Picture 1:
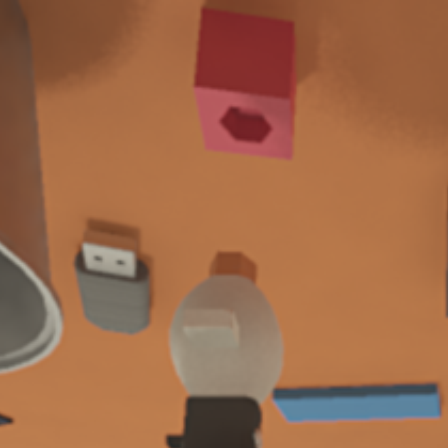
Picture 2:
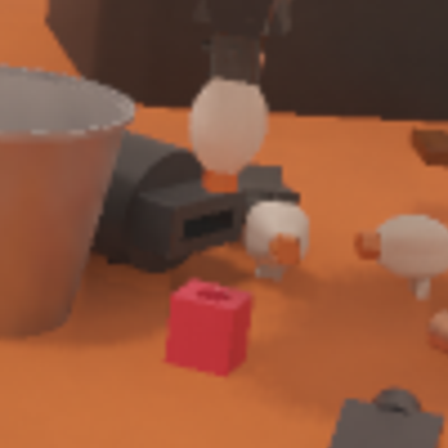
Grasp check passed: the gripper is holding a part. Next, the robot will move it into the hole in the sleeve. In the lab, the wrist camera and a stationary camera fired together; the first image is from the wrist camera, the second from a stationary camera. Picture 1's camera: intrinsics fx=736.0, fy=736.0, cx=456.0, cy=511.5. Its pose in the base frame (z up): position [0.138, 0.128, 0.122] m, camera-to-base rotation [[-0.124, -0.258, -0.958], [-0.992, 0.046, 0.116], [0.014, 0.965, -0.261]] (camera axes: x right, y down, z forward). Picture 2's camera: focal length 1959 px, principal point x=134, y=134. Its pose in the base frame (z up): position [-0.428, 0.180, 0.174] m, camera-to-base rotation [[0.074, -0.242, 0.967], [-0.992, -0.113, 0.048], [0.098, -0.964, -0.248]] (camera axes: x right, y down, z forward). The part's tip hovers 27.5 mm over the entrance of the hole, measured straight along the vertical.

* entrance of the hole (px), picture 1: x=246, y=125
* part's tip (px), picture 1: x=233, y=263
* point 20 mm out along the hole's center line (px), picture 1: x=239, y=219
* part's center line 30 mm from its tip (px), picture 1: x=223, y=419
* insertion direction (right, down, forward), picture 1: [-0.01, -0.97, 0.26]
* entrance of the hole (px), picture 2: x=213, y=294
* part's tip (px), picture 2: x=219, y=189
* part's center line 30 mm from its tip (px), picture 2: x=235, y=68
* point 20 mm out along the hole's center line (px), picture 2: x=221, y=217
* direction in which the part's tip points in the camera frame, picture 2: [-0.12, 0.97, 0.23]
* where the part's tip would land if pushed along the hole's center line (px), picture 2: x=207, y=296
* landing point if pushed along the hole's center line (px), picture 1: x=243, y=134
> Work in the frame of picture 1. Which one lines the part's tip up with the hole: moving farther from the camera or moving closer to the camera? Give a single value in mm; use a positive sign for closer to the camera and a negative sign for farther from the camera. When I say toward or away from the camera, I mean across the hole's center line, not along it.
2.3
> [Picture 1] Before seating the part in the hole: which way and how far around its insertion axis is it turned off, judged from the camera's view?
counterclockwise 6°
